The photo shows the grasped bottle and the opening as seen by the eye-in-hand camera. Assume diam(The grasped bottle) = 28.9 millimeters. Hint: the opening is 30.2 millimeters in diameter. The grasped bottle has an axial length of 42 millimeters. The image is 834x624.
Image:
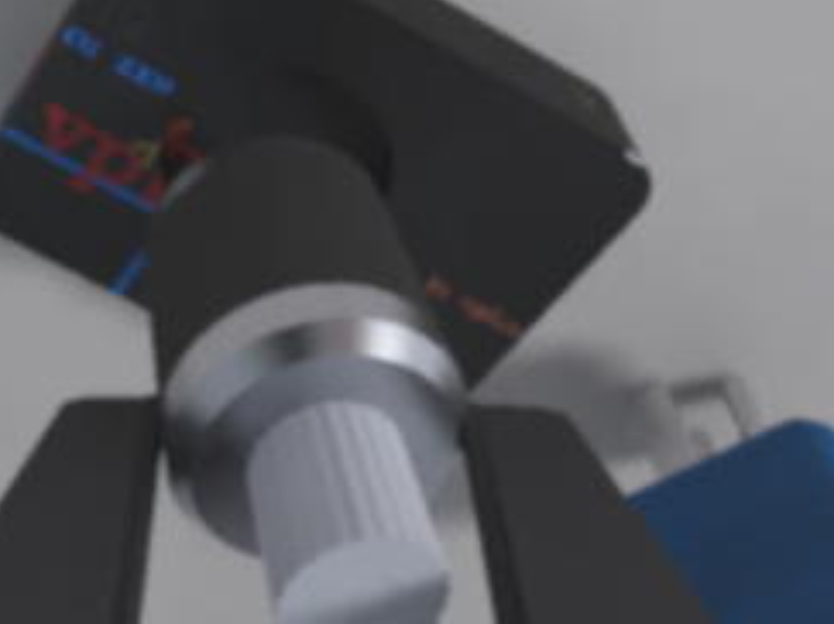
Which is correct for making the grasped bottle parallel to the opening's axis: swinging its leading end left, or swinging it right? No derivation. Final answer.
right
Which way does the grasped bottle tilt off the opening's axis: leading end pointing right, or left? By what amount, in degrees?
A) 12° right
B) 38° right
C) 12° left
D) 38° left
C
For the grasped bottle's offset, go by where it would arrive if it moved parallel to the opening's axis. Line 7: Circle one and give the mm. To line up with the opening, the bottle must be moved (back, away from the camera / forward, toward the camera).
Forward, toward the camera, 1.3 mm
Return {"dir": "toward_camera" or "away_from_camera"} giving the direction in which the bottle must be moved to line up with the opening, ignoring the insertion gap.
{"dir": "toward_camera"}
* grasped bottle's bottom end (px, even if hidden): [262, 229]
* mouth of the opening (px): [274, 165]
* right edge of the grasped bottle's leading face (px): [363, 219]
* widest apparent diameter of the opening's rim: 235 px
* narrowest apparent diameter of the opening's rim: 193 px
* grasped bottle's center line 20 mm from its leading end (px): [300, 371]
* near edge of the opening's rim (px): [276, 64]
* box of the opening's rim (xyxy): [159, 64, 393, 259]
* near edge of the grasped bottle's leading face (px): [263, 141]
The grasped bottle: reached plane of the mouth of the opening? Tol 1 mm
no
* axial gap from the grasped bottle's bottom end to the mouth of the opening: 0.0099 m
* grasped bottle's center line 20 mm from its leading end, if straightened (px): [258, 374]
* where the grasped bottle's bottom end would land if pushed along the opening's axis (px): [263, 173]
